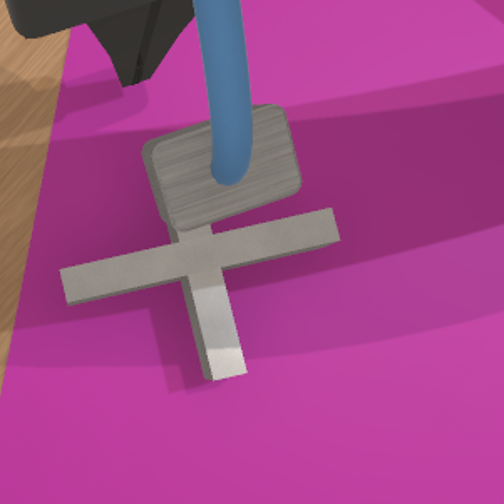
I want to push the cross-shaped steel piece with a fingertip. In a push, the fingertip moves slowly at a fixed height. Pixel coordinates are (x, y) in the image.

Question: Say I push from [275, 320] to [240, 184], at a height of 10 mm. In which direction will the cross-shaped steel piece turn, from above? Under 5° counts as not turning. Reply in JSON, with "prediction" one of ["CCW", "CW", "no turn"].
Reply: {"prediction": "CCW"}
